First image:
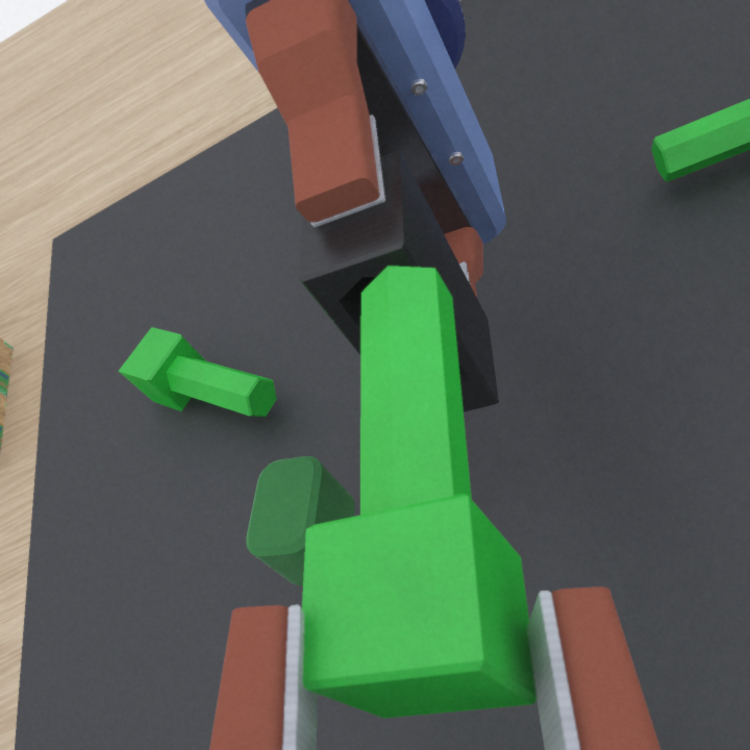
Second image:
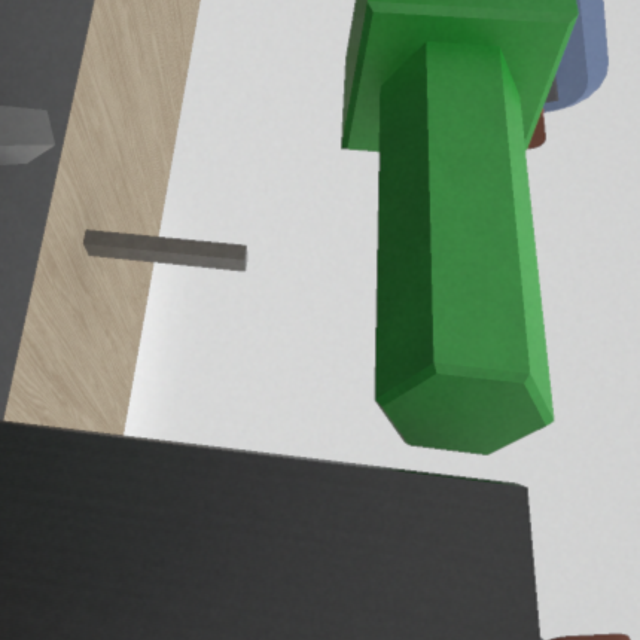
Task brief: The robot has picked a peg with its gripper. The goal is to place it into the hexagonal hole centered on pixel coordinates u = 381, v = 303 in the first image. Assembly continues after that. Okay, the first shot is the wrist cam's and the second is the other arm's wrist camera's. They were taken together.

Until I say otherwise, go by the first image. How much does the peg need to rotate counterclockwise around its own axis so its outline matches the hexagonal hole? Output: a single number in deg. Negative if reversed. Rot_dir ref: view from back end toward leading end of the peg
-1
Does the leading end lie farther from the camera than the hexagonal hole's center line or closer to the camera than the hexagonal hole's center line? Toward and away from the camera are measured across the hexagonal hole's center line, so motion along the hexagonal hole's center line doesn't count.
Closer
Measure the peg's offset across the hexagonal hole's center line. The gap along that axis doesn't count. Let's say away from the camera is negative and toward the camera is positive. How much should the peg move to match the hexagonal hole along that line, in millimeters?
-13.3 mm
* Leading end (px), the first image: [406, 292]
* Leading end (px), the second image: [463, 416]
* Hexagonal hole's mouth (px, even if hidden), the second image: [360, 513]
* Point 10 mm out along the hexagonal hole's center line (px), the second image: [362, 442]
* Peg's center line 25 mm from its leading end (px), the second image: [456, 254]
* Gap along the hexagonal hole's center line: 8.6 mm
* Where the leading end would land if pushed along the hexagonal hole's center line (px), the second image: [466, 482]
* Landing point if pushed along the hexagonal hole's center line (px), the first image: [405, 264]
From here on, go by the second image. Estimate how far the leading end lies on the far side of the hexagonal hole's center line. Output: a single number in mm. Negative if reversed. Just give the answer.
-8.8
